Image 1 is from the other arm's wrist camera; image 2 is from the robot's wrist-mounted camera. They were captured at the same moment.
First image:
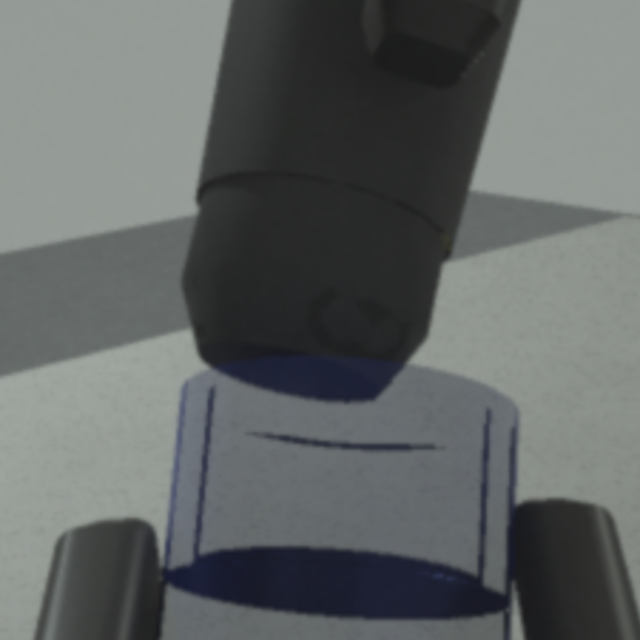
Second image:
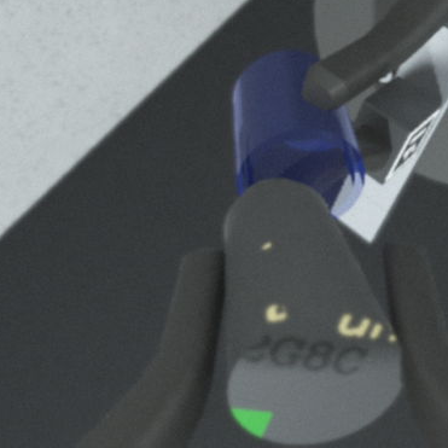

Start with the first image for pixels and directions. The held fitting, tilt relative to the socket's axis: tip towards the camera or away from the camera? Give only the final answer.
away
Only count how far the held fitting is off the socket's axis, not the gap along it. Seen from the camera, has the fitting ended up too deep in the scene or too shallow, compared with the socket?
Too deep
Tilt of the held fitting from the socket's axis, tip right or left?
left
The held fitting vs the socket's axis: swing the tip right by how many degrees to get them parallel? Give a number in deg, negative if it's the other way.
8
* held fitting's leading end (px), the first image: [289, 374]
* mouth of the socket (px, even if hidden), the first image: [348, 407]
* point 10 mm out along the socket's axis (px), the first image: [359, 247]
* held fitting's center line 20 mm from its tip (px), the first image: [356, 78]
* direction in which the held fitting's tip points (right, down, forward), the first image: [-0.22, 0.94, -0.26]
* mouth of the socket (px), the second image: [301, 182]
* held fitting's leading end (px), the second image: [273, 210]
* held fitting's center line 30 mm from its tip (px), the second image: [312, 361]
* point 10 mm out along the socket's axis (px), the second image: [309, 227]
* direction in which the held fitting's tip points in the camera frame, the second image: [-0.15, -0.49, 0.86]
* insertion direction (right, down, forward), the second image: [-0.08, -0.60, 0.80]
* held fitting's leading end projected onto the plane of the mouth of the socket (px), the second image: [272, 198]
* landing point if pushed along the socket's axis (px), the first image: [285, 420]
